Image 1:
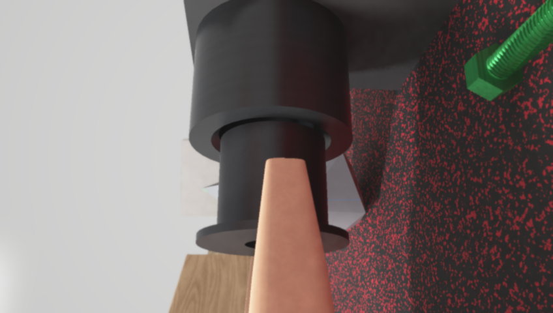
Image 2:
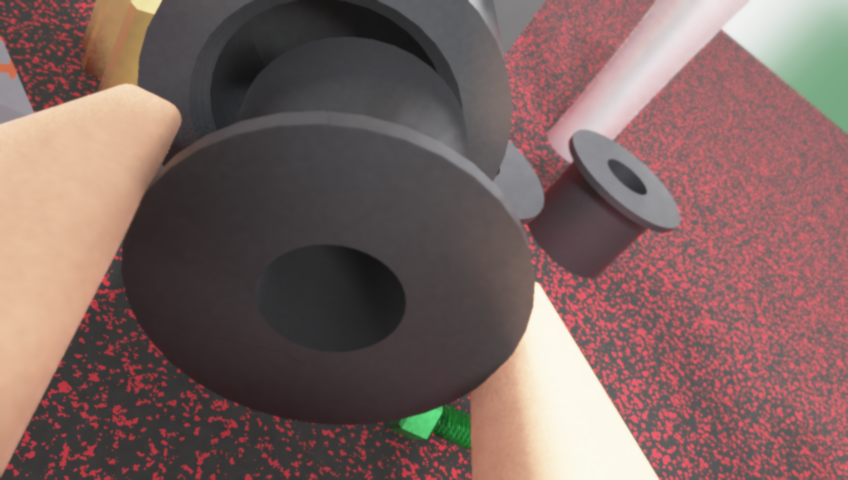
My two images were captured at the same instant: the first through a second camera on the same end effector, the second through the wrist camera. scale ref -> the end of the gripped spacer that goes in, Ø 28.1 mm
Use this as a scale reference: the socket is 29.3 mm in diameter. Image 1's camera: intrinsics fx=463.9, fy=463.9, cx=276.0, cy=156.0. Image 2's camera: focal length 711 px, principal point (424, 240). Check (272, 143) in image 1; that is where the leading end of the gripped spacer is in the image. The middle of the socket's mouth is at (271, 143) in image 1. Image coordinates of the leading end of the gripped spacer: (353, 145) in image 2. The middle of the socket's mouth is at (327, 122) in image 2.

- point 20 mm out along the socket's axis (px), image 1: (270, 213)
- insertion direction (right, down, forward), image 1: [0.00, -0.93, 0.36]
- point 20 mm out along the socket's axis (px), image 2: (306, 222)
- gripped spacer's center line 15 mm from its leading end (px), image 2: (343, 220)
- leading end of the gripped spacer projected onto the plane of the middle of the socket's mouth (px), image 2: (354, 138)
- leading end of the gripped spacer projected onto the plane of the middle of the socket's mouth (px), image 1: (272, 137)

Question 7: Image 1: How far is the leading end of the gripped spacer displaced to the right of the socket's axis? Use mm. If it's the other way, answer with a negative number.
0.5

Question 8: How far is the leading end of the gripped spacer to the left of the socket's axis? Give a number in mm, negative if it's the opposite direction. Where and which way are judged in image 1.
-0.5

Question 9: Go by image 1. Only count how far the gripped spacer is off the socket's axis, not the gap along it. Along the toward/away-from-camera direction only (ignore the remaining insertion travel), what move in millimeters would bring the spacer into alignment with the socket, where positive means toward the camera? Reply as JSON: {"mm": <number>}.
{"mm": -3.9}

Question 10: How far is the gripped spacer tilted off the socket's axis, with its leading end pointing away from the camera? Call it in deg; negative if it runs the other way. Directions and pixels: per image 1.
0

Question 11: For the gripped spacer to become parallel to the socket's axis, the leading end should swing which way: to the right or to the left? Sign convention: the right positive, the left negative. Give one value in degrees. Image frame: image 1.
0
